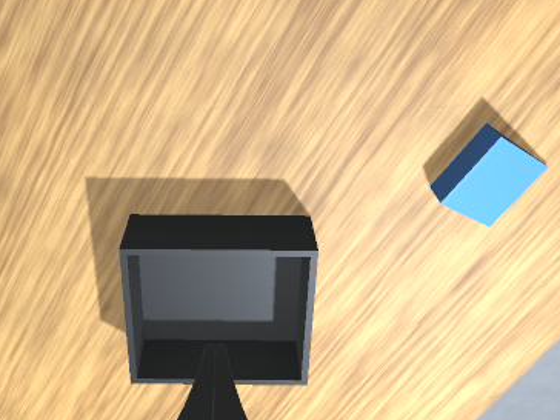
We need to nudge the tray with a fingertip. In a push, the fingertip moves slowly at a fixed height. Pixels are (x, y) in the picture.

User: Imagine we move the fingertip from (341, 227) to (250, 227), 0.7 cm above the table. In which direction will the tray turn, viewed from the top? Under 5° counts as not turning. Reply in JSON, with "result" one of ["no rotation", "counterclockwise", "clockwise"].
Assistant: {"result": "counterclockwise"}
